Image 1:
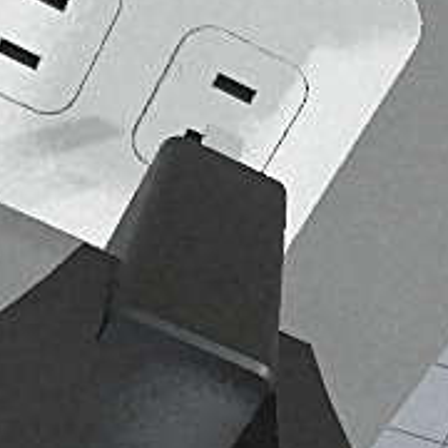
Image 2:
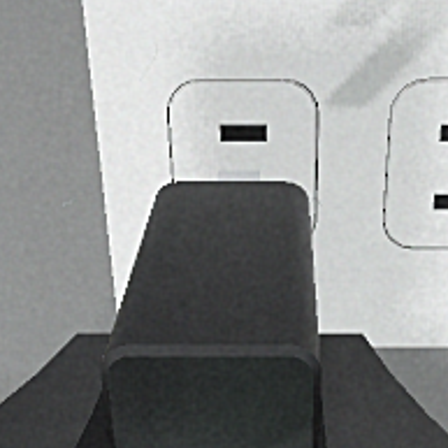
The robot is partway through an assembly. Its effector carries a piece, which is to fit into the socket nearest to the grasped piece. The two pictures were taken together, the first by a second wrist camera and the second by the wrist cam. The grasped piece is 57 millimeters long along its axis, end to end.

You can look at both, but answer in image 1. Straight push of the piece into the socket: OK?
Yes. It's lined up and straight, so slide it straight in.
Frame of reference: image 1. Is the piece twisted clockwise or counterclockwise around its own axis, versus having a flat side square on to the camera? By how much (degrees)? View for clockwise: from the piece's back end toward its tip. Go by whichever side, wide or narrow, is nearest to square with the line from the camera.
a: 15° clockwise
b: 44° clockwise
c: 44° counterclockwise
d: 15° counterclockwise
a
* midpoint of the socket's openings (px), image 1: (218, 116)
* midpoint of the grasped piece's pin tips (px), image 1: (207, 163)
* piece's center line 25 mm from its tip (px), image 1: (186, 252)
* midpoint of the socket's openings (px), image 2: (244, 168)
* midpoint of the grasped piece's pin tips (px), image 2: (240, 213)
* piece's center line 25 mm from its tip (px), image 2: (232, 295)
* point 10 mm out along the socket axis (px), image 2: (242, 192)
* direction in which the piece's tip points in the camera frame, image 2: [0.00, -0.48, 0.87]
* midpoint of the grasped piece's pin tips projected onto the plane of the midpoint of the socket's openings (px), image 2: (244, 169)
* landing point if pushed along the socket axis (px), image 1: (218, 115)
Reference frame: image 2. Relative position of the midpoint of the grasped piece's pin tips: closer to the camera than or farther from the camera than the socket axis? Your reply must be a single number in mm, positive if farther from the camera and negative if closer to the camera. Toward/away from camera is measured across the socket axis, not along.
0.1
